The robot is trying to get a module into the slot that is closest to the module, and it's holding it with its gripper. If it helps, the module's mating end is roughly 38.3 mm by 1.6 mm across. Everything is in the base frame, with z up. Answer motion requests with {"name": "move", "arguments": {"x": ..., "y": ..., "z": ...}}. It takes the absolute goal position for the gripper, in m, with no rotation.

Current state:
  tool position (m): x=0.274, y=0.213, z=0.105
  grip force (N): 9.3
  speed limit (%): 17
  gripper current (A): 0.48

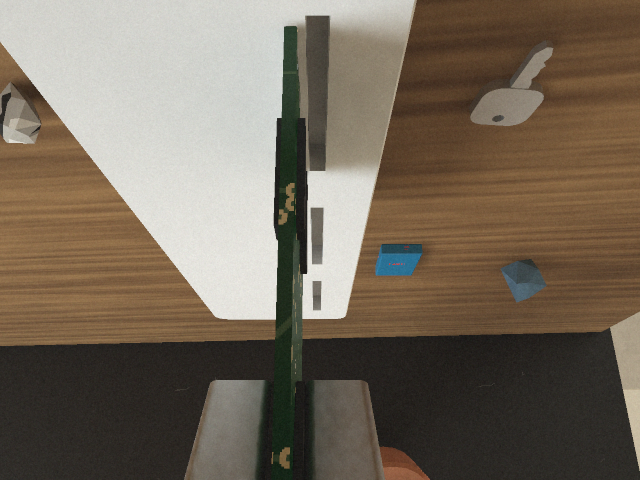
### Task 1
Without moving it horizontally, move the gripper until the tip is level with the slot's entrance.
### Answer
{"name": "move", "arguments": {"x": 0.274, "y": 0.213, "z": 0.105}}

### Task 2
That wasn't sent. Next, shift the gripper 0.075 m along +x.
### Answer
{"name": "move", "arguments": {"x": 0.349, "y": 0.213, "z": 0.105}}

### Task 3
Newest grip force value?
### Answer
9.3 N
